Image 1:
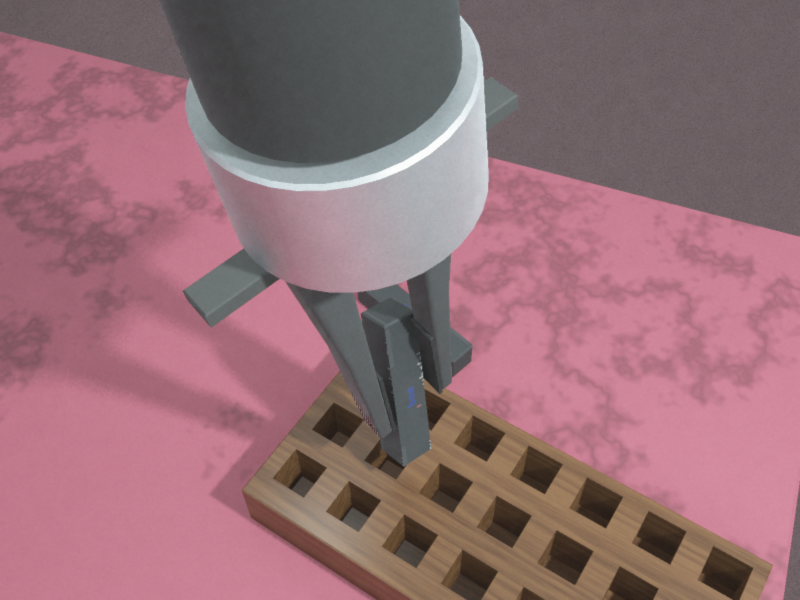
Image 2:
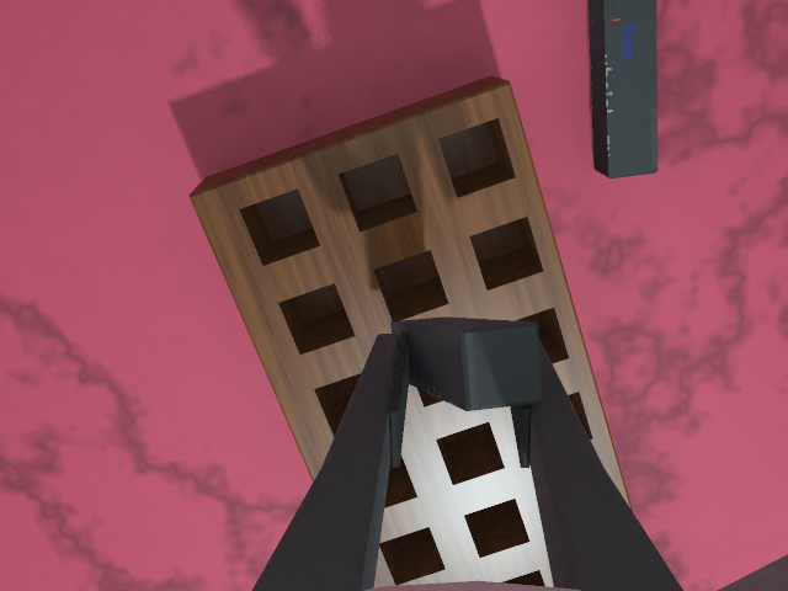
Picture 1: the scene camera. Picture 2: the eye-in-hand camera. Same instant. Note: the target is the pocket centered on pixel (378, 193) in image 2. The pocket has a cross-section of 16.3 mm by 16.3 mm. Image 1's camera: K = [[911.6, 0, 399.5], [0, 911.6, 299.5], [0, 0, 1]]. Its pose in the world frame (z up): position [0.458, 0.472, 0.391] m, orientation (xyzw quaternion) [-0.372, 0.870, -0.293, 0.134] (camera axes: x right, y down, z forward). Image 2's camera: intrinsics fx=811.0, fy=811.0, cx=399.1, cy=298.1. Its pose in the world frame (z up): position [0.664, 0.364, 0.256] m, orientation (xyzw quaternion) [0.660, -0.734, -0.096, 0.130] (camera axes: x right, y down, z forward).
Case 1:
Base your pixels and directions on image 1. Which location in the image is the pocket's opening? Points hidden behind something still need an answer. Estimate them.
(338, 424)

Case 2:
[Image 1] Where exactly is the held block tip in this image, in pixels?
(406, 450)

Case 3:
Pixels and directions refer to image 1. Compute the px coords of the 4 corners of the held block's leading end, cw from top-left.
(384, 450), (408, 434), (429, 449), (404, 466)

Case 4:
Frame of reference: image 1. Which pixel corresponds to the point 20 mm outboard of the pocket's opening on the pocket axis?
(334, 400)

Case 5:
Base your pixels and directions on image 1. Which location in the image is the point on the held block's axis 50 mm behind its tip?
(392, 349)

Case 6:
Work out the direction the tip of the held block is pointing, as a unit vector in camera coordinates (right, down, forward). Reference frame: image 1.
[0.11, 0.83, 0.54]

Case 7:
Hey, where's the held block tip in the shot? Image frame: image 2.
(419, 346)

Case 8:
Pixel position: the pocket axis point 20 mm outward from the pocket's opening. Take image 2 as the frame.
(381, 209)

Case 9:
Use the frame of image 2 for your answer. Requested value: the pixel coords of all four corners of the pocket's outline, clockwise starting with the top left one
(338, 174), (397, 153), (417, 211), (359, 232)

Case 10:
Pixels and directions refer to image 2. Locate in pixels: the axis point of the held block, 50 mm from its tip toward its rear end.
(475, 360)

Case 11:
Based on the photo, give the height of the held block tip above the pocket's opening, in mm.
18.5 mm

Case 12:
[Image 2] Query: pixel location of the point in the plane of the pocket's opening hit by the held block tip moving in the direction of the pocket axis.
(413, 322)

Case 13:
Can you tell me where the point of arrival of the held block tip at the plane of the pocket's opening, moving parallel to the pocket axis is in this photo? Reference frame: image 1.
(406, 471)

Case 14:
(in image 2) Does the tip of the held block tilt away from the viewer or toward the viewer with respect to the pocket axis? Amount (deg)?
away, 17 degrees

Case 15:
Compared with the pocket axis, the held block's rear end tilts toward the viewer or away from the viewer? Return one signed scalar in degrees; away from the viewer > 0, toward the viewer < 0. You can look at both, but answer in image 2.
-17

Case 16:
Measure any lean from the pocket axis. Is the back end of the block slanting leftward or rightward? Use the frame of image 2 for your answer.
It slants rightward.

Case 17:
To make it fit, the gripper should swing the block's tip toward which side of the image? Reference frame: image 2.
Right

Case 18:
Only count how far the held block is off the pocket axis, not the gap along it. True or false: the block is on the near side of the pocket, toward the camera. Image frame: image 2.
False

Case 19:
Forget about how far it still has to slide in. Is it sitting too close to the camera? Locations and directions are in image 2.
No

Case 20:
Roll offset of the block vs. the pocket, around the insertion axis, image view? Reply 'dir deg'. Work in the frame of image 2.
cw 16

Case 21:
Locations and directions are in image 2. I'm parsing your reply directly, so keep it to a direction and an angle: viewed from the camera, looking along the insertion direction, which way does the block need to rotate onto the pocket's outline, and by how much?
counterclockwise 16°

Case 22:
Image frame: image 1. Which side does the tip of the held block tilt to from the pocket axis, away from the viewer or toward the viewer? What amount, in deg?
toward, 20 degrees

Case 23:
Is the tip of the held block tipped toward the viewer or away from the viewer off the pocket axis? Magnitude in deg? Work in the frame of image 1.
toward, 20 degrees
